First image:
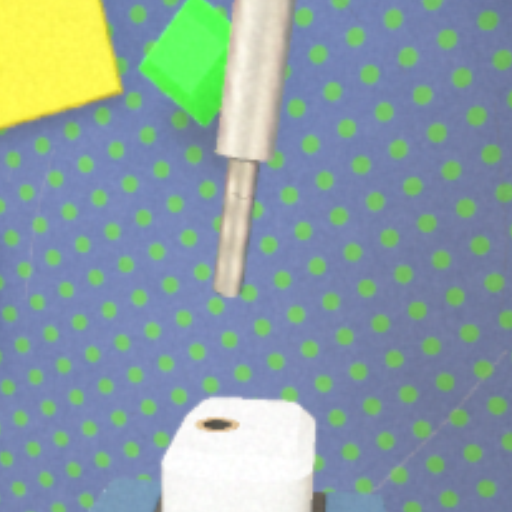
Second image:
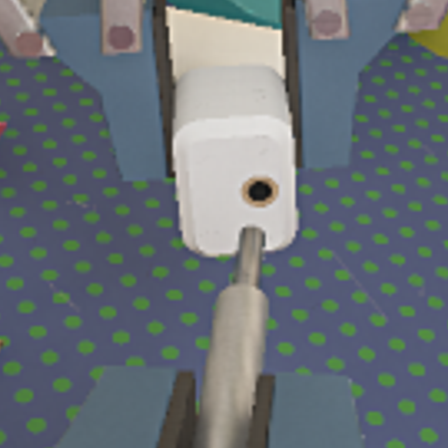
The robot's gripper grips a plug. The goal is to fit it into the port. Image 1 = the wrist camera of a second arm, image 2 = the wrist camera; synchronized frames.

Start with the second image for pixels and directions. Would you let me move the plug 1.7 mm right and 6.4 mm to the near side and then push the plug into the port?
No. That move goes the wrong way. Tilt the plug's back end 7 degrees right and 5 degrees to the far side, pivoting on its tip. Shift the plug 1.7 mm right and 6.4 mm to the far side. Then push it straight in.
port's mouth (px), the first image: (217, 424)
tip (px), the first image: (226, 294)
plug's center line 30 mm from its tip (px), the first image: (258, 54)
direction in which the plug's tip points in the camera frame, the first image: [-0.13, 0.94, 0.31]
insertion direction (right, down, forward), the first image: [-0.02, 0.97, 0.23]
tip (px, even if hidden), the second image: (252, 234)
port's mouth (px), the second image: (259, 191)
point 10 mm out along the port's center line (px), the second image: (263, 226)
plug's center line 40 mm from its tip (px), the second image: (227, 418)
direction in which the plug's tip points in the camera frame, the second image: [0.08, -0.49, 0.87]
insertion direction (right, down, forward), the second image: [-0.05, -0.55, 0.84]
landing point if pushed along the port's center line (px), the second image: (246, 160)
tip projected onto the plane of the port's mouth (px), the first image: (224, 441)
